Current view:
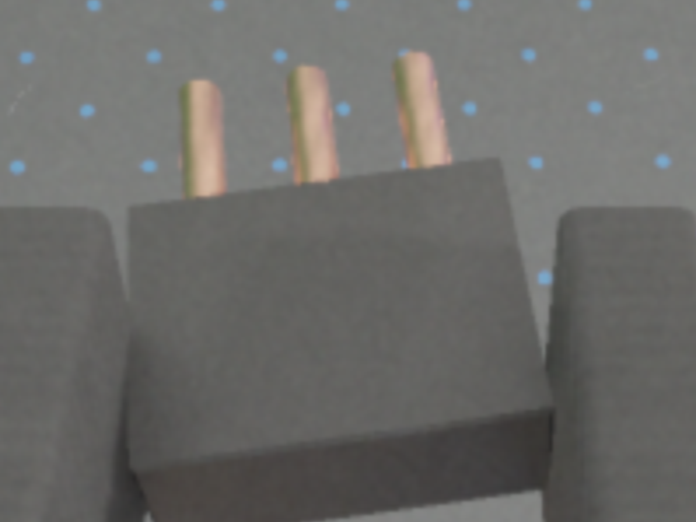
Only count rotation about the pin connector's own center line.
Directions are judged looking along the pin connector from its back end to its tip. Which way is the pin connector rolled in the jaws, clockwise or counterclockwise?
Counterclockwise
